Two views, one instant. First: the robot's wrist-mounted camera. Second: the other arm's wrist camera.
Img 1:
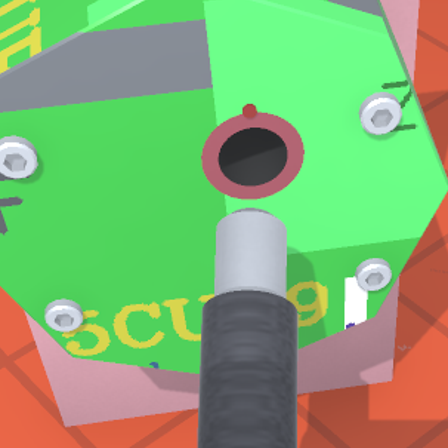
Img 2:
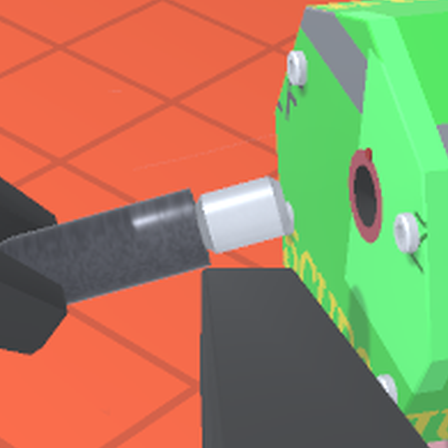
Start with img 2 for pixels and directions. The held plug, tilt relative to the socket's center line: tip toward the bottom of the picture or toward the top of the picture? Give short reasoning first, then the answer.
Tip at (285, 203)
30 mm back along its center line: (103, 253)
If it were straight, that would be at (100, 226)
The difference has a component of 27.1 px toward the bottom of the picture
At about 6.42 px/mm, that's 27.1 / 6.42 = 4.2 mm
Its rear end leans asin(4.2 / 30) = 8° that way, so its tip points toward the top of the picture
Answer: up
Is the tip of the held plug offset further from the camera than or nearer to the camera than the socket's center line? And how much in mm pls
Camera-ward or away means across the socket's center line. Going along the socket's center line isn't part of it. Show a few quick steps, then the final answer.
Img 2: tip at (285, 203), socket at (365, 196)
Img 1: tip at (251, 221), socket at (253, 157)
Let g be the gap along the axis, d the offset away from img 2's camera, and s the offset downward in img 2
s ≈ -0.5 mm
In img 2 it looks 12.5 mm out along the axis: 0.94 g + 0.34 d = 12.5
In img 1 it looks -2.0 mm across the axis (right is positive): -0.88 d + 0.48 s = -2.0
Solving: g = 12.6 mm, d = 2.0 mm
Answer: further, 2.0 mm
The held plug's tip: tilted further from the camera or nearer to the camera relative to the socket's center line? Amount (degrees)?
nearer, 17 degrees
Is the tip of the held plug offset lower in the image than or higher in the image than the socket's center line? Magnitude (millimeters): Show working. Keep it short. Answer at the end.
Tip at (285, 203), socket at (365, 196)
Gap along the axis ≈ 12.6 mm
Pushed straight in, it lands at (360, 193)
Its miss has a component of 3.4 px toward the top of the picture
Scale that way ≈ 6.33 px/mm
Offset = 3.4 / 6.33 = 0.5 mm
Answer: higher, 0.5 mm
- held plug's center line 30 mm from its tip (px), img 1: (247, 425)
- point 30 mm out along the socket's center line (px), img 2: (183, 219)
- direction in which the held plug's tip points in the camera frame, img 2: [0.96, -0.26, -0.08]
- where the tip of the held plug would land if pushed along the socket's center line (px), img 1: (240, 163)
